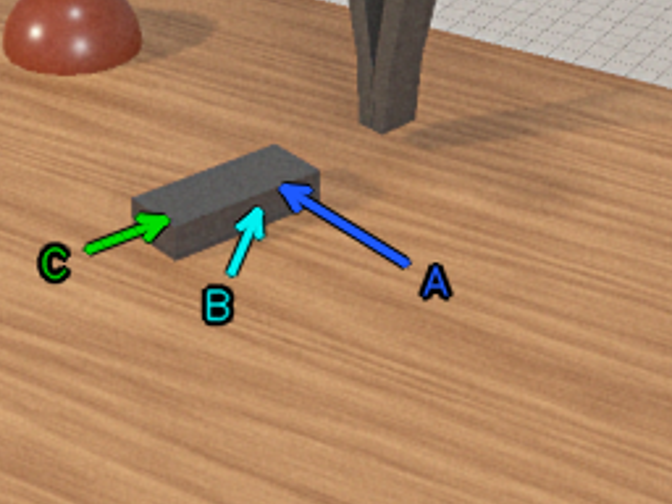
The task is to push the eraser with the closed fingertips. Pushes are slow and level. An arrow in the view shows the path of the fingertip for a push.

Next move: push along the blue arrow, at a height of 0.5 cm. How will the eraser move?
It slides, and turns counterclockwise by about 20° (seen from above).
